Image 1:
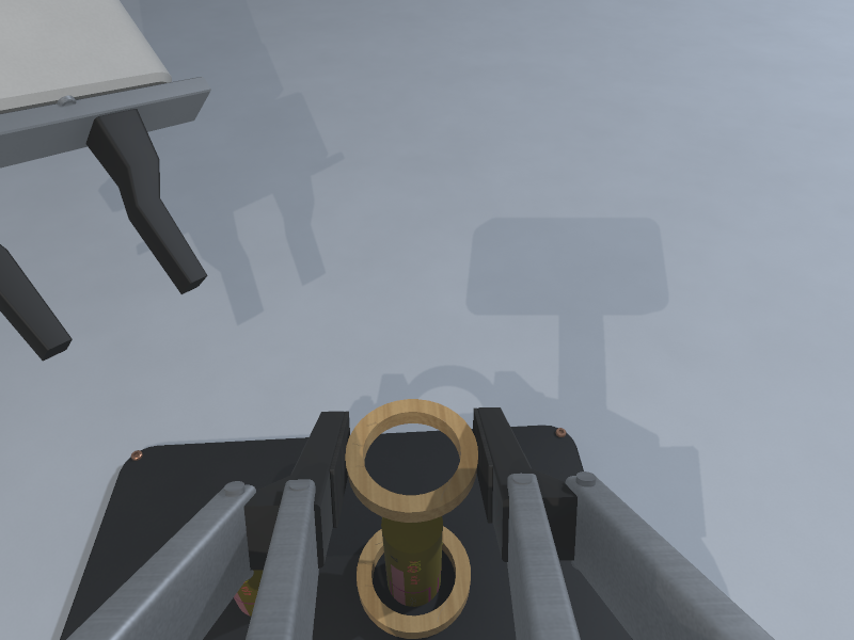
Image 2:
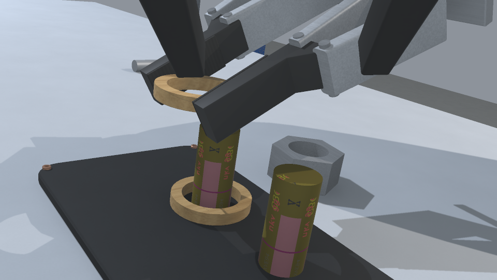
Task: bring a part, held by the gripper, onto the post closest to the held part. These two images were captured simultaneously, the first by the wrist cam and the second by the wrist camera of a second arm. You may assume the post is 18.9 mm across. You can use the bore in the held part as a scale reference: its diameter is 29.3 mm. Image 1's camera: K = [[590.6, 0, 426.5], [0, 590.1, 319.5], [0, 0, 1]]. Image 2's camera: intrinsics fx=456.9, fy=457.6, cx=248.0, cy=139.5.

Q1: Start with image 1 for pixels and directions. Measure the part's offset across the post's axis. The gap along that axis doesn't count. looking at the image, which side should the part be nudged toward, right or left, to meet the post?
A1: left
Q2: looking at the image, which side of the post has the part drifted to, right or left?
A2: right
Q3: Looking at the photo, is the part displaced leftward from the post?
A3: No
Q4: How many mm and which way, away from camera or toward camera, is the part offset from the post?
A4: 12.4 mm away from the camera.
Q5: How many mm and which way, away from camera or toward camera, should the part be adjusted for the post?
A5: 12.4 mm toward the camera.
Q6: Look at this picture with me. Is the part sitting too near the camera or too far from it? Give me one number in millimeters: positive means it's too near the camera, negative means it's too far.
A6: -12.4 mm
